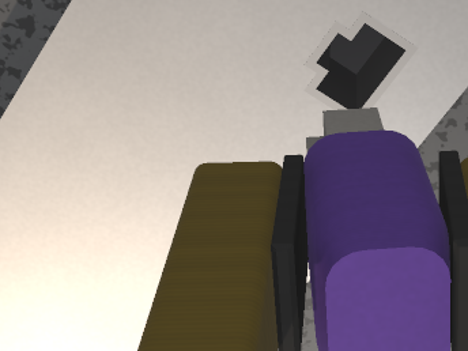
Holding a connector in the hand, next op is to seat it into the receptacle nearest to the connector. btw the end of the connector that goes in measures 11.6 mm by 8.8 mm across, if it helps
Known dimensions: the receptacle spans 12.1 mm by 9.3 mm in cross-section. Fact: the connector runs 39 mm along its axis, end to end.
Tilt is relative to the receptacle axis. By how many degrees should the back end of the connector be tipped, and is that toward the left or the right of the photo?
5°, toward the left.
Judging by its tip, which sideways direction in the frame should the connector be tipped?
Right
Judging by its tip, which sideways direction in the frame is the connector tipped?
Left
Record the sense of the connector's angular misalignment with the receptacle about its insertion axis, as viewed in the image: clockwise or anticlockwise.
anticlockwise
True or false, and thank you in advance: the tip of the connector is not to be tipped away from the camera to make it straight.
True
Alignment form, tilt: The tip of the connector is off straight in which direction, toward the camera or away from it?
The tip is off straight by 4° away from the camera.
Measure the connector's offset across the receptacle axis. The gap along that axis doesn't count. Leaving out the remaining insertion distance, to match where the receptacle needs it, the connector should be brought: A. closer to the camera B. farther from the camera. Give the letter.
A
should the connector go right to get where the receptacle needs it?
yes
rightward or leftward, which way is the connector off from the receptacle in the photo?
leftward
